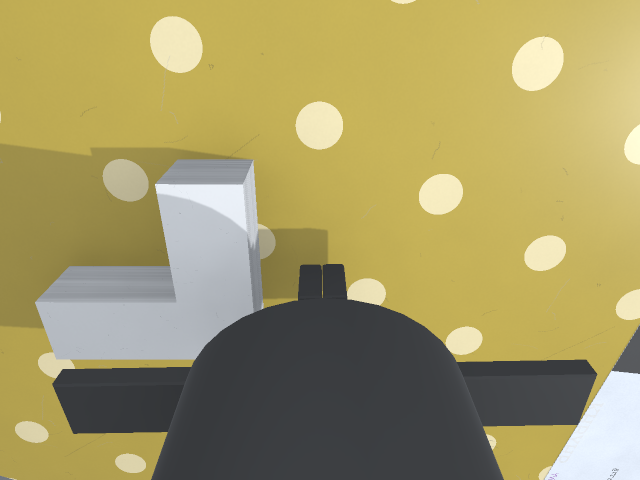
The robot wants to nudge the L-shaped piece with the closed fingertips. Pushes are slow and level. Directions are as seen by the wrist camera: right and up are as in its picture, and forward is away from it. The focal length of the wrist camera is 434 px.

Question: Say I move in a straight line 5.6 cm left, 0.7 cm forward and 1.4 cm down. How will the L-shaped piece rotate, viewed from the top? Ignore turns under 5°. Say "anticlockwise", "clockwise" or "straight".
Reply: clockwise

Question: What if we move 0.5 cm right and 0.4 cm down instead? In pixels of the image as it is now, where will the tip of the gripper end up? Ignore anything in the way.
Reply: [337, 307]

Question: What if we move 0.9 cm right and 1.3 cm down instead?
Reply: [348, 333]
